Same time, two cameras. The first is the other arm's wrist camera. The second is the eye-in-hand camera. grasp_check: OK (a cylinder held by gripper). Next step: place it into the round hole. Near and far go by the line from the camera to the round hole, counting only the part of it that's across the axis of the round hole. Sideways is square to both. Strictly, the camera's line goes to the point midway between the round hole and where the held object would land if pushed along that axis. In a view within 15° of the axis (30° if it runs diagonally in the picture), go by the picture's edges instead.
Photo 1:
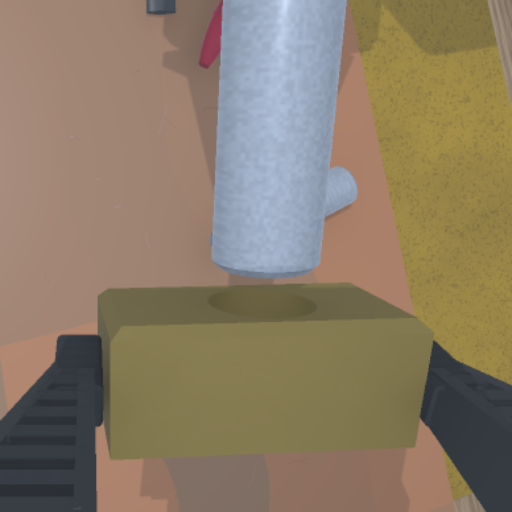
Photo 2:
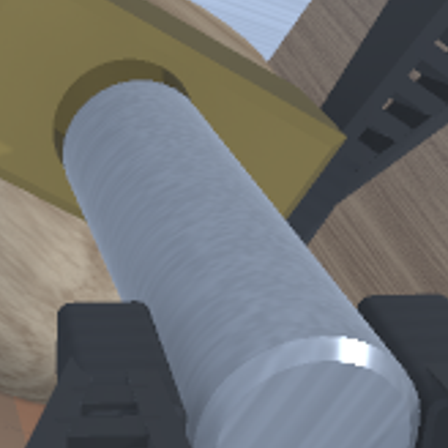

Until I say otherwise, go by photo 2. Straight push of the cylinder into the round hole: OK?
Yes. It's lined up and straight, so guide it straight in.
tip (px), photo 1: (263, 266)
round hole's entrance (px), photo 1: (261, 302)
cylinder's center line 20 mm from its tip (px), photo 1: (272, 150)
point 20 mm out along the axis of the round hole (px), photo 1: (269, 190)
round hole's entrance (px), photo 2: (123, 127)
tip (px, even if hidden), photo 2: (132, 146)
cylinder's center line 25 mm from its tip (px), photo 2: (179, 224)
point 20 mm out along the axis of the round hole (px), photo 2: (154, 185)
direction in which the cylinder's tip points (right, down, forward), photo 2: [-0.07, -0.42, 0.90]
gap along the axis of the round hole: 7 mm
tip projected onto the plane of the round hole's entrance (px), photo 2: (122, 128)
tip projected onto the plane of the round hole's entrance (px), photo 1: (261, 302)
